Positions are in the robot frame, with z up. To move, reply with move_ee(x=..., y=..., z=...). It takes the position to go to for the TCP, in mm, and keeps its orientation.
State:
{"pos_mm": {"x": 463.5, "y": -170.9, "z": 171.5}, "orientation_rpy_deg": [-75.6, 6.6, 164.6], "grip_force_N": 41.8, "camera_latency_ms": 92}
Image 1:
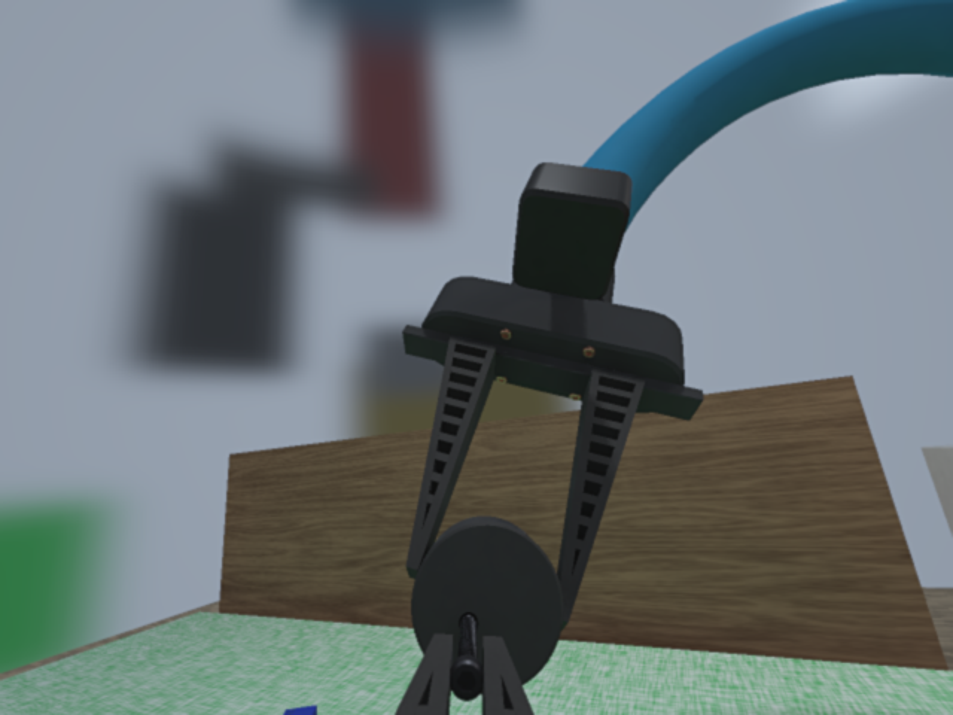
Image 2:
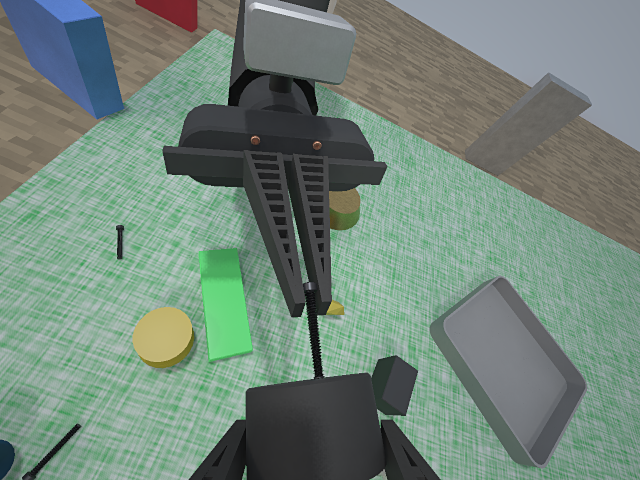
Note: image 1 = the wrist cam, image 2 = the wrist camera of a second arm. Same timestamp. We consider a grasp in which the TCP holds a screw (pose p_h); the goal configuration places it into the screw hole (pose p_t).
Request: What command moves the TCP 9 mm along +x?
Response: move_ee(x=472.5, y=-170.9, z=171.5)
